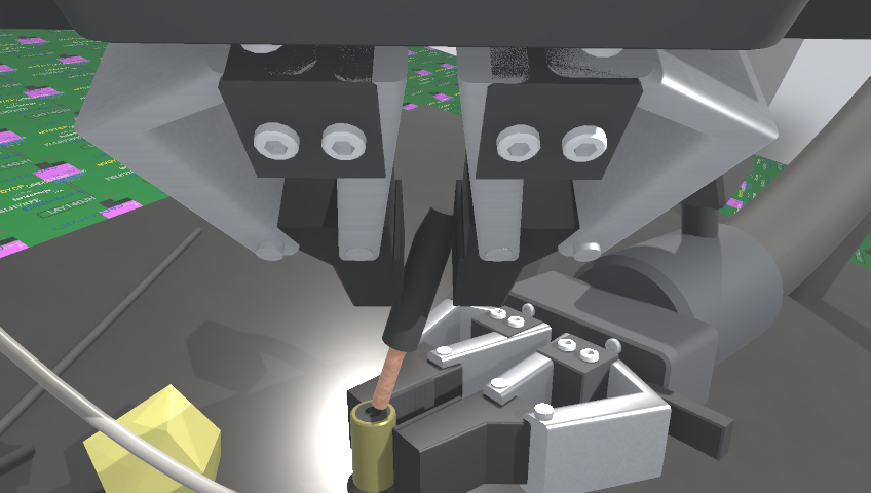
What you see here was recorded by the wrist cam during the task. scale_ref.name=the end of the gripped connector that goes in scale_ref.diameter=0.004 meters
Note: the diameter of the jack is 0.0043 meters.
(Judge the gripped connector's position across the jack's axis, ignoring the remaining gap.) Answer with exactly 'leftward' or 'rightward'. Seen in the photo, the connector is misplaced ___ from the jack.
rightward

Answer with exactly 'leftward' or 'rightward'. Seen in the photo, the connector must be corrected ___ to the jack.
leftward

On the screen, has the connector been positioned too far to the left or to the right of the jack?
It has been positioned too far to the right.

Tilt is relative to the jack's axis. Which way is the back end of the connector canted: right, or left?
It's canted right.

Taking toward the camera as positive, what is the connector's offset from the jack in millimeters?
-0.7 mm
